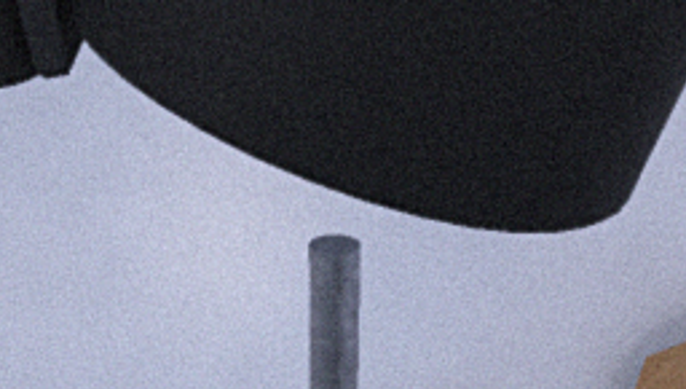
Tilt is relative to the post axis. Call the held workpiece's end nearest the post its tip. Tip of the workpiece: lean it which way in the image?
Right
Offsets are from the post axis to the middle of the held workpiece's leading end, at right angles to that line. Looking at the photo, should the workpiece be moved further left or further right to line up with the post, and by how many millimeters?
Further left, 1.0 mm
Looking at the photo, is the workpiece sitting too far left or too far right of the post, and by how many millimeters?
Too far right, 1.0 mm
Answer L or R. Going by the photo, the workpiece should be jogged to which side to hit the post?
L
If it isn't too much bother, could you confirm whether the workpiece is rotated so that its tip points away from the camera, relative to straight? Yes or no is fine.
Yes
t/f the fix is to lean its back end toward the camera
false
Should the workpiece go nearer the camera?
Yes
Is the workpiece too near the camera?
No
